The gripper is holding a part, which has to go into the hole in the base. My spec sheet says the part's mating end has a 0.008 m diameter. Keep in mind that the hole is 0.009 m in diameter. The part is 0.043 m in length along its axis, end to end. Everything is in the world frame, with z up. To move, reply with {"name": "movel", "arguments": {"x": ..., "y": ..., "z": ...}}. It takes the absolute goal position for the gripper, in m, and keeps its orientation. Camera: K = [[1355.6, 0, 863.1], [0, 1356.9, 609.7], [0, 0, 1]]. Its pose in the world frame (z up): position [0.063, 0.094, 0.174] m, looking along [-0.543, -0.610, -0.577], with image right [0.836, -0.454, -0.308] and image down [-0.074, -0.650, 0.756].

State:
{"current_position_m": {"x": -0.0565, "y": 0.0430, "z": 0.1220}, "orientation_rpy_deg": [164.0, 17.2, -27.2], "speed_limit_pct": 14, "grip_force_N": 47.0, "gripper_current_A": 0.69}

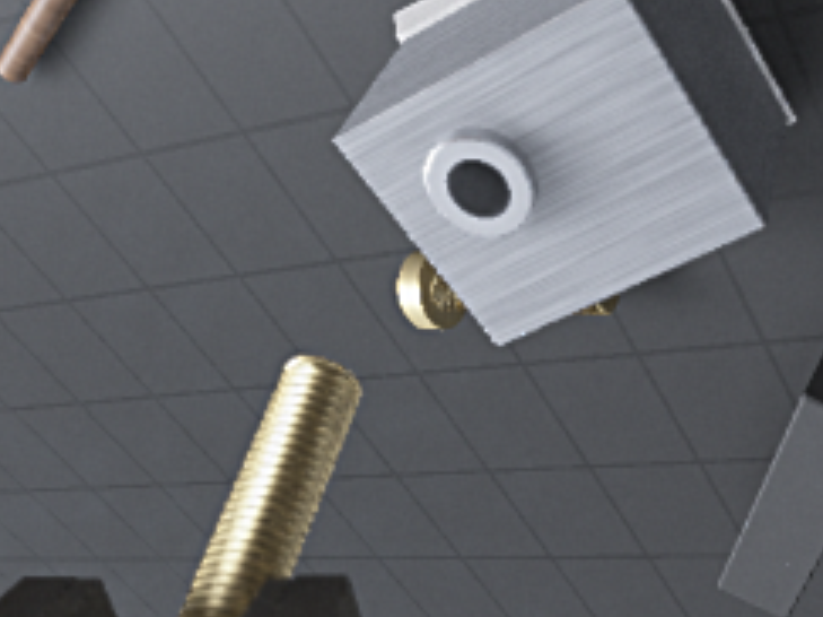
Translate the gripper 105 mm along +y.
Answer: {"name": "movel", "arguments": {"x": -0.0565, "y": 0.1480, "z": 0.1220}}

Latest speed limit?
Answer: 14%
